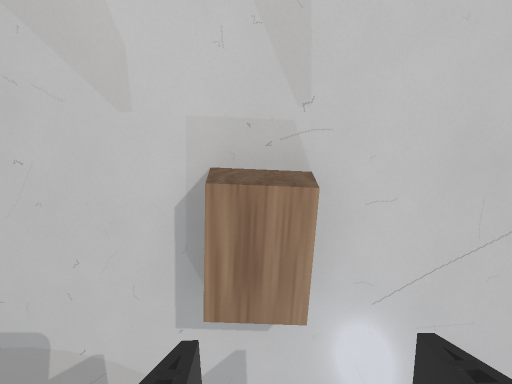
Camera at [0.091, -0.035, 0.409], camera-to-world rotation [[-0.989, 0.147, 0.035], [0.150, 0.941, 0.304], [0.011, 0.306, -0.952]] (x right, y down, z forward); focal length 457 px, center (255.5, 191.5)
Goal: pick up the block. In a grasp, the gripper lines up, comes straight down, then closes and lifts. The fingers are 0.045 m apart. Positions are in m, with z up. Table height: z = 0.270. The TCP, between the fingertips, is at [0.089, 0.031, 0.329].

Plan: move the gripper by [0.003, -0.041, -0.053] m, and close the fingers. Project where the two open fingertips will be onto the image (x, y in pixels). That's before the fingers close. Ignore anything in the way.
[183, 138] and [336, 134]

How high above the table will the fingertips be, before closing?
0.006 m

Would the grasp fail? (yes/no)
yes

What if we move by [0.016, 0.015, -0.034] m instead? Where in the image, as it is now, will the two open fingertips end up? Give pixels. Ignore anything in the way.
[169, 344] and [323, 339]

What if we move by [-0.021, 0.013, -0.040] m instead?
[291, 311] and [440, 306]

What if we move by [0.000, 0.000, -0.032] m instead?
[213, 296] and [375, 291]

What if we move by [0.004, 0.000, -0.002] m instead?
[182, 367] and [390, 361]

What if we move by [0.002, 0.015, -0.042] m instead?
[217, 321] and [362, 317]
